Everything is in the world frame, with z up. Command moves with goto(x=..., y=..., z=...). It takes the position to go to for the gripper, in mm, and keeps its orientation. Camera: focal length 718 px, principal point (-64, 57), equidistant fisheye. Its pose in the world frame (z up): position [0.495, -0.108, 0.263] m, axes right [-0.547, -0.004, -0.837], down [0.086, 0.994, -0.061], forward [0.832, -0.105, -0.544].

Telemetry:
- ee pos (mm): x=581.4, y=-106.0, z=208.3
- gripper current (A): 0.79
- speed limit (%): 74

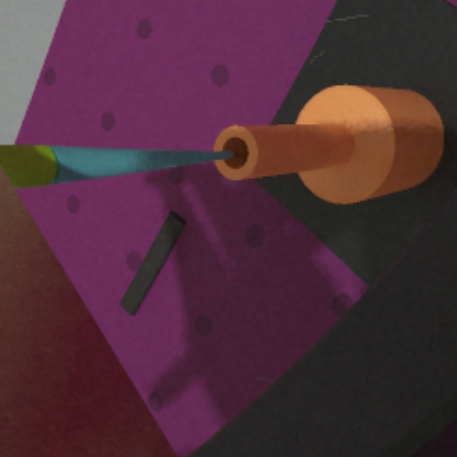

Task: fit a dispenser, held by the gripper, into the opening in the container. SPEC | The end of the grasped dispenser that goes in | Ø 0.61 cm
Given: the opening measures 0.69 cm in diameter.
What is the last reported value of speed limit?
74%

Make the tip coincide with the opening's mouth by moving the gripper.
goto(x=584.6, y=-106.1, z=201.9)
